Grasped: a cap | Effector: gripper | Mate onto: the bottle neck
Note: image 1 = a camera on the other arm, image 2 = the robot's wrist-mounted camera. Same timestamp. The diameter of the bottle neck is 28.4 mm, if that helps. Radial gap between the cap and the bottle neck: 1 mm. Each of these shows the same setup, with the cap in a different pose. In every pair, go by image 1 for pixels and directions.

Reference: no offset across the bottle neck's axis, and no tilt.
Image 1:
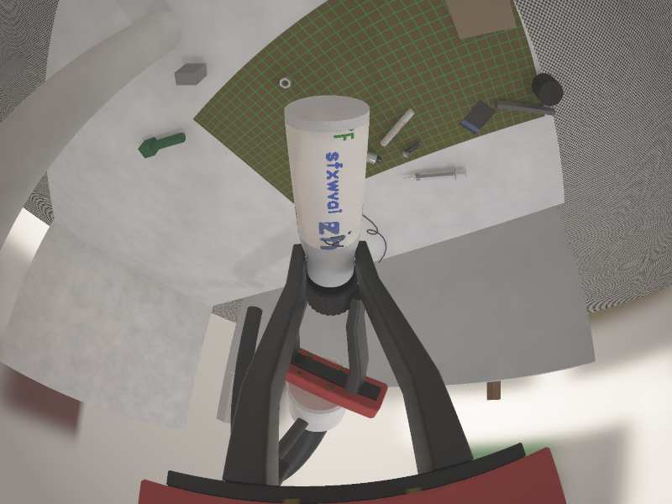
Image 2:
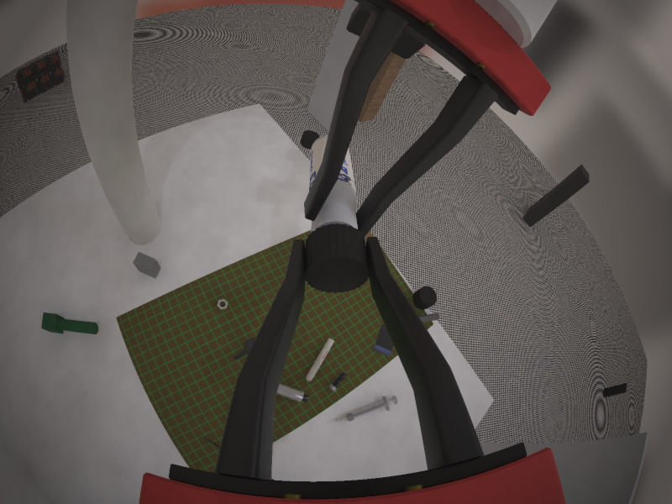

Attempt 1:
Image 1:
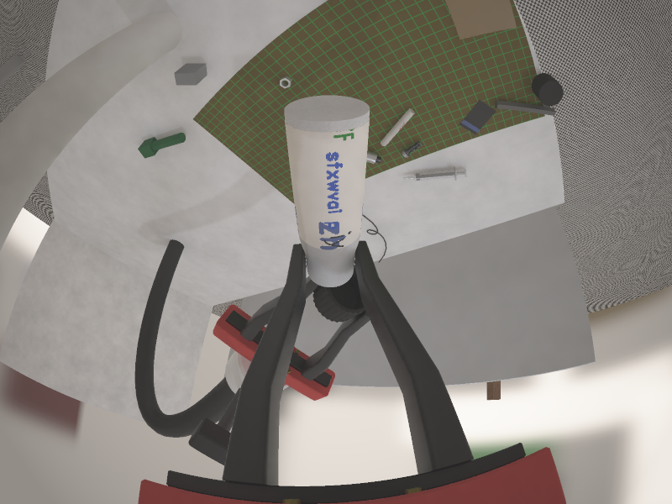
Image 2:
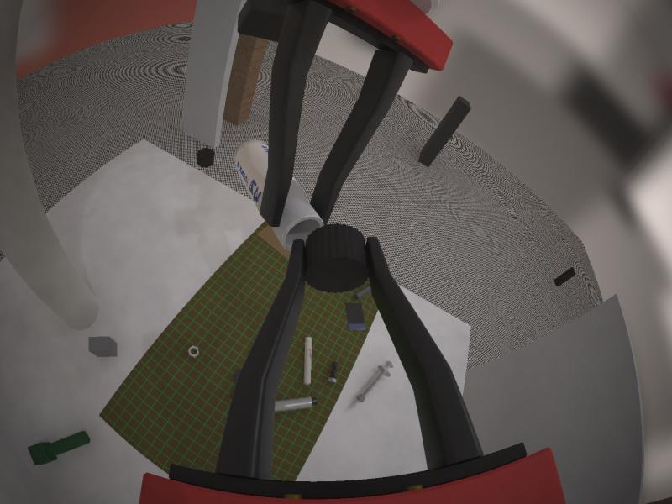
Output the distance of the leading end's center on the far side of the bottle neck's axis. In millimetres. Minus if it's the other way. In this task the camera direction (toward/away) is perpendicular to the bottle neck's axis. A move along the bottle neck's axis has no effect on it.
-3.4

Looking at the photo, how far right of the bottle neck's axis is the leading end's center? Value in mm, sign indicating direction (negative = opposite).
13.1

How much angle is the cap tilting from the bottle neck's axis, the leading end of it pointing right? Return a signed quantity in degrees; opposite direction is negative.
26
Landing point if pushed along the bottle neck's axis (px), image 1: [351, 273]
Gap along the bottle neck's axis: 14.7 mm

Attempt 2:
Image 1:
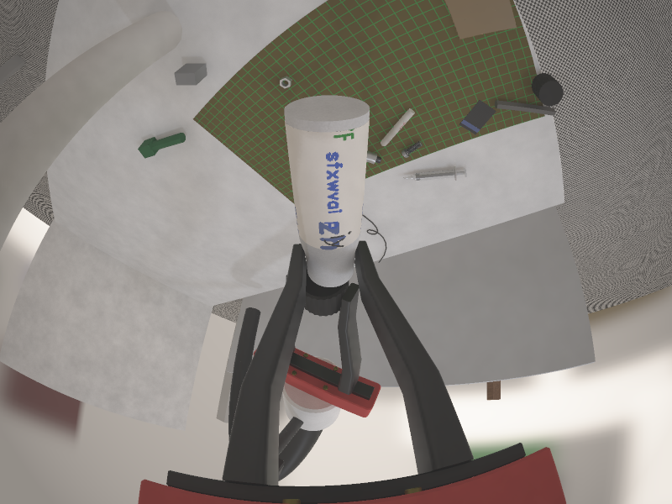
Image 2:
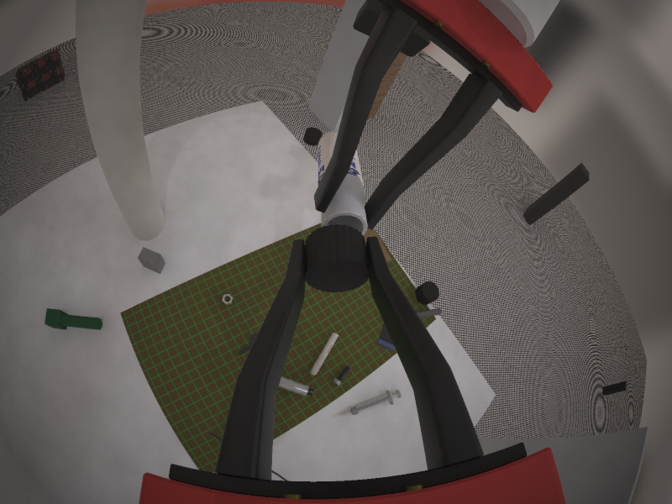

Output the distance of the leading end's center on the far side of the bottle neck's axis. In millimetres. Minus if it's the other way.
3.0

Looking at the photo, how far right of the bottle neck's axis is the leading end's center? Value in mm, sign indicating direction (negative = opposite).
-5.4

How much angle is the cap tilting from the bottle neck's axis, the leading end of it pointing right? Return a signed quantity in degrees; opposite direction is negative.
-1
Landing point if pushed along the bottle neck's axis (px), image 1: [321, 265]
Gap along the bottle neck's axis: 12.0 mm
